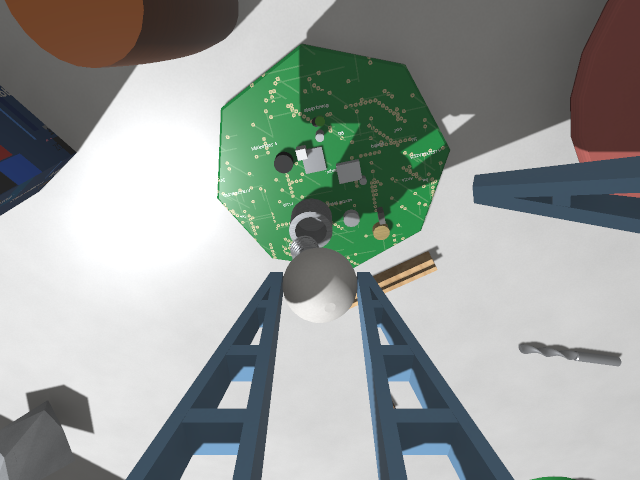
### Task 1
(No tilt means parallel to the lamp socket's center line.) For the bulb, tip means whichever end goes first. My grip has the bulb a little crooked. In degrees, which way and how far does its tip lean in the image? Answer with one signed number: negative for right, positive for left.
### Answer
14°
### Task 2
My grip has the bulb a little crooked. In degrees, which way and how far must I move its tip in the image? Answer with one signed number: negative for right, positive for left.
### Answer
-14°
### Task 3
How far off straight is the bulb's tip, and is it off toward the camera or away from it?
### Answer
3°, away from the camera
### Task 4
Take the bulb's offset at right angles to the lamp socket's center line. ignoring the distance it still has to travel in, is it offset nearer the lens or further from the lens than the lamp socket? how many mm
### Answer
further from the lens, 4.6 mm
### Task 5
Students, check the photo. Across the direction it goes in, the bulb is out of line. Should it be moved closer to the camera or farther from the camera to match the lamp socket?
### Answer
Closer
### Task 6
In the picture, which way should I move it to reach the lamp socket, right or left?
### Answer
right
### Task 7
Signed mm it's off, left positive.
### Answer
2.7 mm
